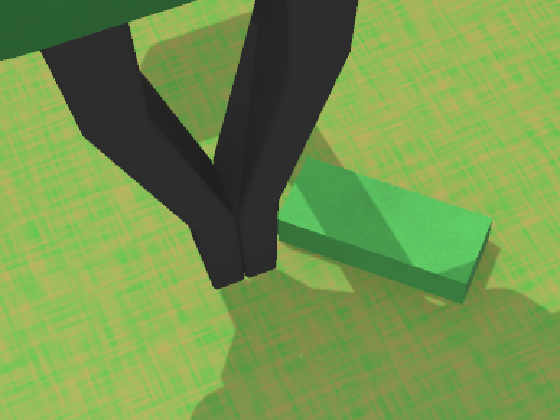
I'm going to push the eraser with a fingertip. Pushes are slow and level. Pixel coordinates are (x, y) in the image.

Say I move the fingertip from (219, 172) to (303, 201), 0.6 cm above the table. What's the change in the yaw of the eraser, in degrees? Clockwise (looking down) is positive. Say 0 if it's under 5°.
0
